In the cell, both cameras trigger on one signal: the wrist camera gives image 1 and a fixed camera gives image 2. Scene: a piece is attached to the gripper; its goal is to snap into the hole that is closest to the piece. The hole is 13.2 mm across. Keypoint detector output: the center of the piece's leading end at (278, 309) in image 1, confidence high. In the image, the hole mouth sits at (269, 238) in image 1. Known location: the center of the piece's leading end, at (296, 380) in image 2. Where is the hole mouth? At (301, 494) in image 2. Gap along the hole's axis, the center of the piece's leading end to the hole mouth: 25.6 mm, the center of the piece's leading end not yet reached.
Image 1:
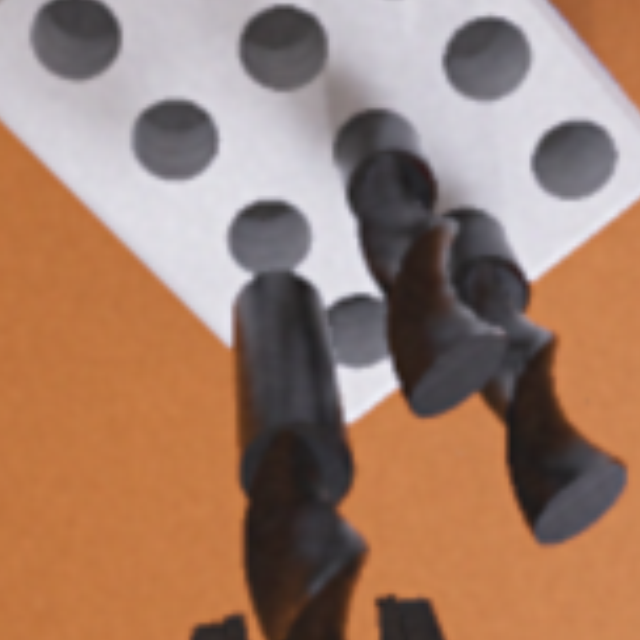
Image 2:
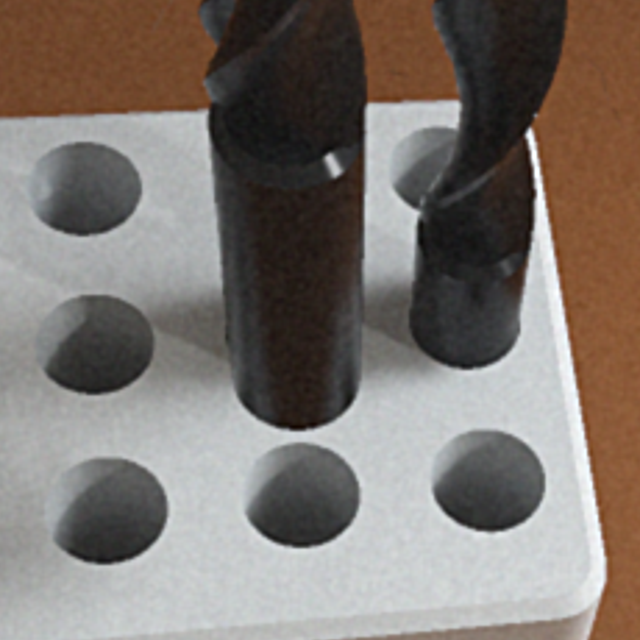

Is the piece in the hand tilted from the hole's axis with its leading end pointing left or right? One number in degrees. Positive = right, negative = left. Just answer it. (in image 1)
+0.3
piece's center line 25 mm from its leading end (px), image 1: (288, 396)
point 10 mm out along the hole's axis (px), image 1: (272, 264)
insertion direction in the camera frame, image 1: [-0.04, -0.33, 0.94]
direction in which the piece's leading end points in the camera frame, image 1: [-0.04, -0.33, 0.94]
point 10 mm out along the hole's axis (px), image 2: (299, 453)
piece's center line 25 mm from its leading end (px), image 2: (291, 242)
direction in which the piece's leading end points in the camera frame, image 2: [-0.15, 0.38, 0.91]
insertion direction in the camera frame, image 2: [-0.15, 0.38, 0.91]
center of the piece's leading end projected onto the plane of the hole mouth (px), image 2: (300, 495)
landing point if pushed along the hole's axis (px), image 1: (269, 238)
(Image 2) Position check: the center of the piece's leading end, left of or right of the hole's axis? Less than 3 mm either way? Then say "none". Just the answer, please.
none
